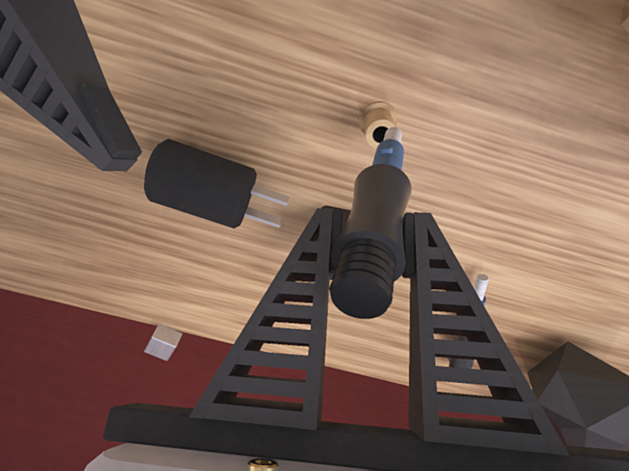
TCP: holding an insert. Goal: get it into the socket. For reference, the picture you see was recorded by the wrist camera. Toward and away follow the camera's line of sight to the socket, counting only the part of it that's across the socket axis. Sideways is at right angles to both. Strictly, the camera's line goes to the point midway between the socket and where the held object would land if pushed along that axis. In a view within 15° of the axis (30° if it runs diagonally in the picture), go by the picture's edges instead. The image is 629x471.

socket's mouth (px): (381, 134)
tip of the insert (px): (393, 134)
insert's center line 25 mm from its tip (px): (387, 166)
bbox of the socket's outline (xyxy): [372, 126, 389, 142]
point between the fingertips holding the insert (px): (372, 214)
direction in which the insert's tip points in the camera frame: [0.25, -0.59, 0.77]
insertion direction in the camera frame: [0.07, -0.57, 0.82]
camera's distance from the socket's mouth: 14.8 cm
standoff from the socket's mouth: 11.5 mm
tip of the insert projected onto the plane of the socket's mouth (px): (390, 124)
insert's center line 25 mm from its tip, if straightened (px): (402, 163)

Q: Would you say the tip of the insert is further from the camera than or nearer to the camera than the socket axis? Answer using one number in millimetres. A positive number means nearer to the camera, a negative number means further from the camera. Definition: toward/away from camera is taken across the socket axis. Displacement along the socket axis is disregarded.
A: 2.9

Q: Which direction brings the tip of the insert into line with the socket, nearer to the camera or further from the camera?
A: further

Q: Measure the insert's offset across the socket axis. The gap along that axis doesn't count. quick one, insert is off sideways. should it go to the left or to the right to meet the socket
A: to the left

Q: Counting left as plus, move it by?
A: 4.3 mm

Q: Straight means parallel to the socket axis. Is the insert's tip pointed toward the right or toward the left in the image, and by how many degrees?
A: Toward the right, 10.5°
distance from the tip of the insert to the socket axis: 5.1 mm
